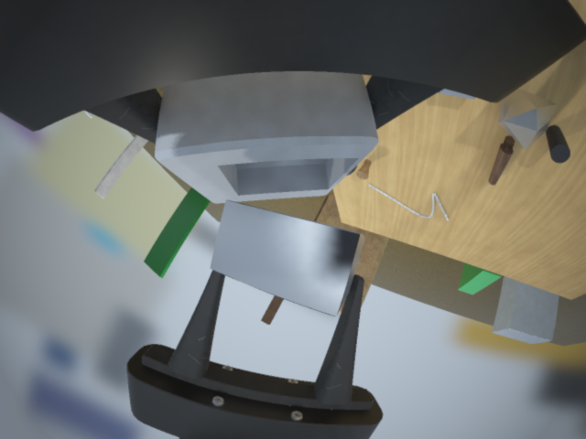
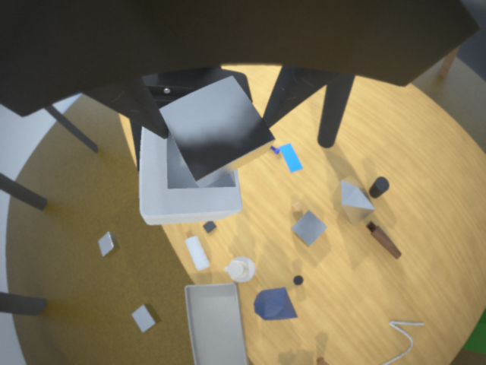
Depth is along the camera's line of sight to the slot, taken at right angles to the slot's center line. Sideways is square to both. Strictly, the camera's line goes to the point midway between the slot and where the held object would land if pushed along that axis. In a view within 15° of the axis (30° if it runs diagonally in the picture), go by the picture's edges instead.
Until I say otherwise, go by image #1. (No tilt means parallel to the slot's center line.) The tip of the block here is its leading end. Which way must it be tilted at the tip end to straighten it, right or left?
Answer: left
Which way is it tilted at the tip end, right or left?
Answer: right
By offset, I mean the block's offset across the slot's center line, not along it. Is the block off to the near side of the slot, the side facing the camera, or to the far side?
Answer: near
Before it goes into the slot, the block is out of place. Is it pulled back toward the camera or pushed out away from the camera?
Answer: Pulled back
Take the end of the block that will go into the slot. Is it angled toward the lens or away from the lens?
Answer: Toward the lens
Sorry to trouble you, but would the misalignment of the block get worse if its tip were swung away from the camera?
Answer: No
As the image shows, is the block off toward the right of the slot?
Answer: Yes
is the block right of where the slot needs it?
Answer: yes
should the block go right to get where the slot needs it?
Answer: no
